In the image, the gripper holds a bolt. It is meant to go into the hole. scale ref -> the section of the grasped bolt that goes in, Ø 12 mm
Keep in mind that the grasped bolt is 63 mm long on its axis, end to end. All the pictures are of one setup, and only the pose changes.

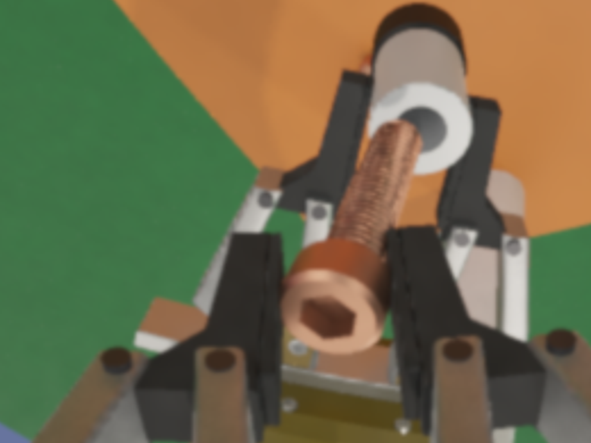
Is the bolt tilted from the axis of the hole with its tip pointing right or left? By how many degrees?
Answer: Right, 9°
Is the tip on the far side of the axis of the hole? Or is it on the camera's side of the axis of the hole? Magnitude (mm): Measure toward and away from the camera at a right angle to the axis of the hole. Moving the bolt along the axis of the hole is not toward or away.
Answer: Camera's side, 3.8 mm
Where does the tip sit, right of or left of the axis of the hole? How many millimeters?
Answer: Left, 5.5 mm
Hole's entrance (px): (420, 130)
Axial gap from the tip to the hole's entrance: 12.7 mm

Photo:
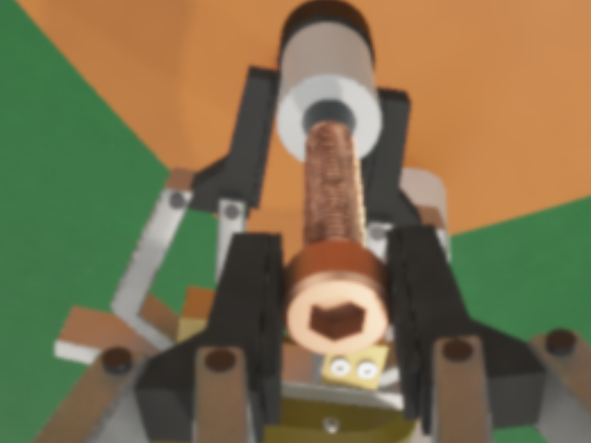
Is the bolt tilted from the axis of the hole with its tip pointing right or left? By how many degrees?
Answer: 0°
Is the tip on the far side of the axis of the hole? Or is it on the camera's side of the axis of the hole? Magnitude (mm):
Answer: 0.0 mm
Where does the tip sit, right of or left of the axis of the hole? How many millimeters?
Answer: 0.0 mm
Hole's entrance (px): (329, 123)
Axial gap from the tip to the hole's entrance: 10.2 mm

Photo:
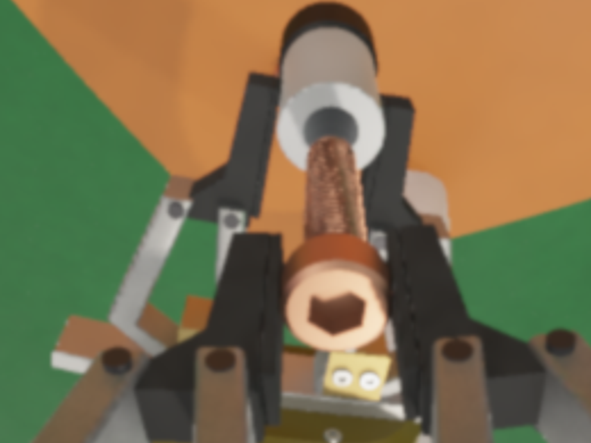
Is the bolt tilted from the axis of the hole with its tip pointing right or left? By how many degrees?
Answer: 0°
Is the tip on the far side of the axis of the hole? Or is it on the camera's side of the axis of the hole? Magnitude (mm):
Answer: Far side, 4.3 mm
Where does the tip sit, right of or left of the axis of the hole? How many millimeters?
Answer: Left, 0.3 mm
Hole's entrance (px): (331, 131)
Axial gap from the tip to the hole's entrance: 5.4 mm

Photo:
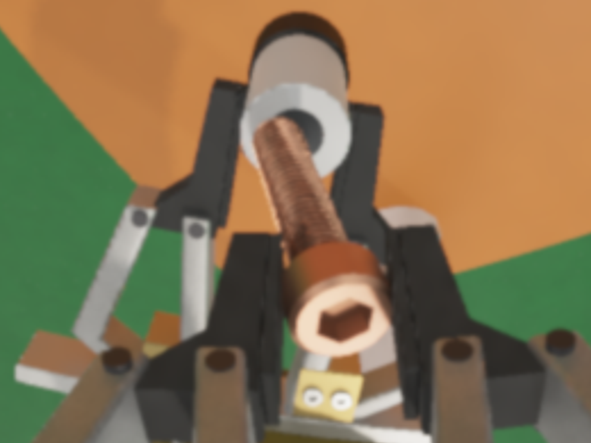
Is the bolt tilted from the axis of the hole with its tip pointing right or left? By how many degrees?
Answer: Left, 13°
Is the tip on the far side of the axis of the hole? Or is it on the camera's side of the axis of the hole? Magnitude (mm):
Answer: Far side, 0.6 mm
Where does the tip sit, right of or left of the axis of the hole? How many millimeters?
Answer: Left, 4.3 mm
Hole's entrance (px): (295, 135)
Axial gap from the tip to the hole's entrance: 1.5 mm

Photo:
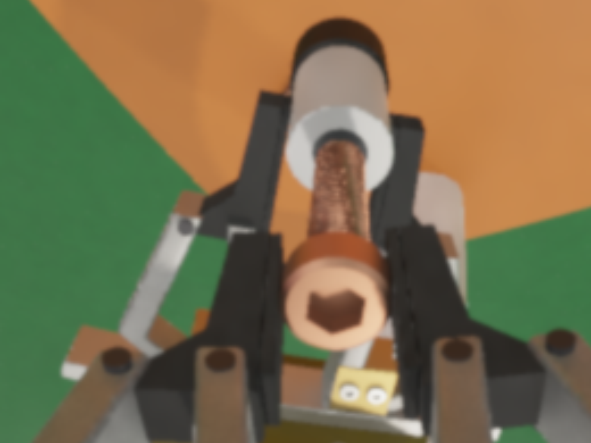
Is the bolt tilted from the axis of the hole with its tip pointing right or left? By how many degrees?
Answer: Right, 1°
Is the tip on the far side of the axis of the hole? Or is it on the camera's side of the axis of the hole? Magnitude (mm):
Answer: Far side, 0.4 mm
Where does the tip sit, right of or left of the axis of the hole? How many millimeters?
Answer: 0.0 mm
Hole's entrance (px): (340, 153)
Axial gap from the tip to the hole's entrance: 3.6 mm

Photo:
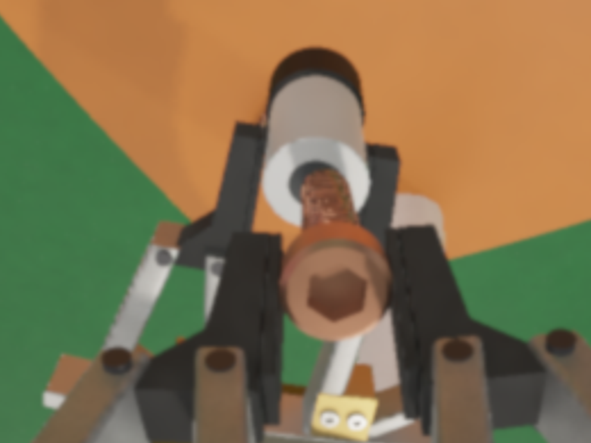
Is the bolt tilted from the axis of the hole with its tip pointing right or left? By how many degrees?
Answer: Left, 1°
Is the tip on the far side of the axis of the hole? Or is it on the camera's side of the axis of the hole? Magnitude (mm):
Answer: Far side, 0.4 mm
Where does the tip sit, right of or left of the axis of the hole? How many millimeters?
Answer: Right, 2.4 mm
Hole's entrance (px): (315, 184)
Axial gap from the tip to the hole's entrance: 2.6 mm

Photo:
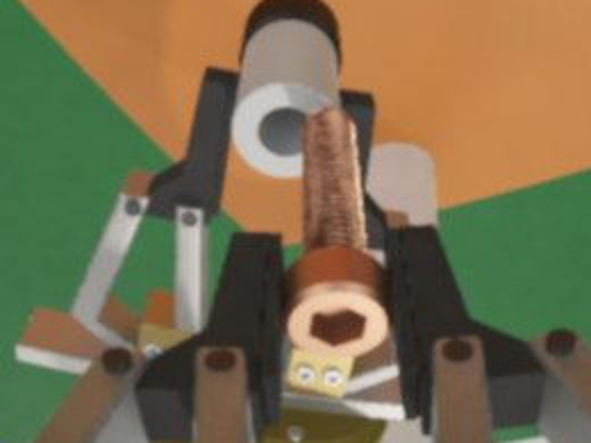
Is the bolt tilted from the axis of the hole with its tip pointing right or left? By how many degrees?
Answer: Left, 1°
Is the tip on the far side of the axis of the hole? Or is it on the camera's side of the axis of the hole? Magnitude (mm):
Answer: Camera's side, 1.7 mm
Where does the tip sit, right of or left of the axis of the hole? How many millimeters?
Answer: Right, 9.5 mm
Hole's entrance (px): (286, 132)
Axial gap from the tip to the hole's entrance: 0.4 mm

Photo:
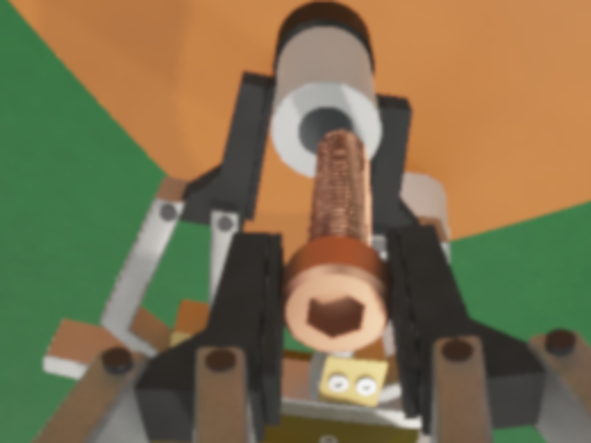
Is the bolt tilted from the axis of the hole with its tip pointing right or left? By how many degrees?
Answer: Right, 3°
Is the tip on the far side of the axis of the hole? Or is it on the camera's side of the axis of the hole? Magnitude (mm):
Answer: Far side, 4.7 mm
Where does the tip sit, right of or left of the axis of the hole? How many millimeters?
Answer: Right, 3.5 mm
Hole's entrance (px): (326, 132)
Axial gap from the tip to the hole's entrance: 1.5 mm
